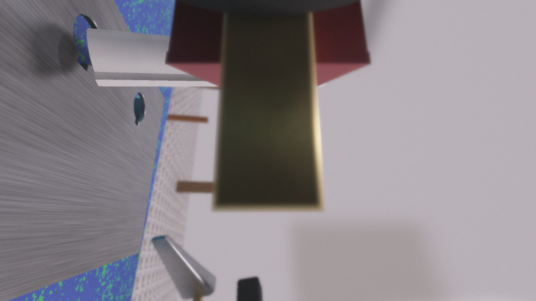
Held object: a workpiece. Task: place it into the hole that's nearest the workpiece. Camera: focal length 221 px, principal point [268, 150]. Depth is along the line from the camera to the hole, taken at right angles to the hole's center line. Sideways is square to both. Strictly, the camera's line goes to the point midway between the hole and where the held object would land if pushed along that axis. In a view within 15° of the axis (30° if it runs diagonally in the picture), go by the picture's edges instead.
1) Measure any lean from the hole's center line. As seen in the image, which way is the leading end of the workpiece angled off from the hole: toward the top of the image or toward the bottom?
bottom
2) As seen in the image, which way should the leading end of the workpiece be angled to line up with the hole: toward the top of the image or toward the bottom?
top
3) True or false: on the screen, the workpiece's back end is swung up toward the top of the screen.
True
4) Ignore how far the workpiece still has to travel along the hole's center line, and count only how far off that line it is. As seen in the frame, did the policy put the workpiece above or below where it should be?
Below
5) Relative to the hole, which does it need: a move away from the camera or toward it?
away
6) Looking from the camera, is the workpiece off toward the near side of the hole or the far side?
Near side
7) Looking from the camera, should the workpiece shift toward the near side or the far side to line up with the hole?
Far side
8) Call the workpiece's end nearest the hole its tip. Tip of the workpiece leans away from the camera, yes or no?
No
